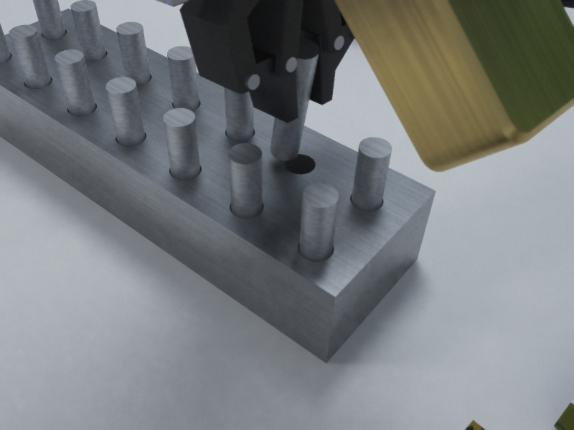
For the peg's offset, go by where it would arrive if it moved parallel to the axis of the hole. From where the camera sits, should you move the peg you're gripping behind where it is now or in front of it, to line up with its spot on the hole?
In front

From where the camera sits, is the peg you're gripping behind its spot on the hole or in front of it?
Behind

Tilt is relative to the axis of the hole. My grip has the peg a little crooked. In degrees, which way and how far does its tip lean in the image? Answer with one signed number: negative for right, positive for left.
6°

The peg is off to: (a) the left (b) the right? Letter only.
a

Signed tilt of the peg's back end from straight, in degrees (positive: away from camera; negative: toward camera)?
-7°
